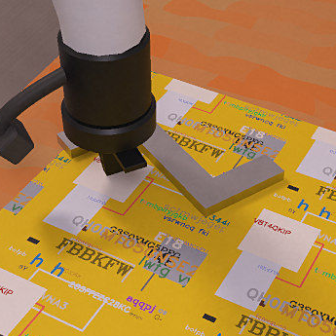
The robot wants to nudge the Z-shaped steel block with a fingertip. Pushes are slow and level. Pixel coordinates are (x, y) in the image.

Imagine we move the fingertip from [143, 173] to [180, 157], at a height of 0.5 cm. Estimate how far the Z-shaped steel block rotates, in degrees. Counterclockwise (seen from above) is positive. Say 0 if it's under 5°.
8
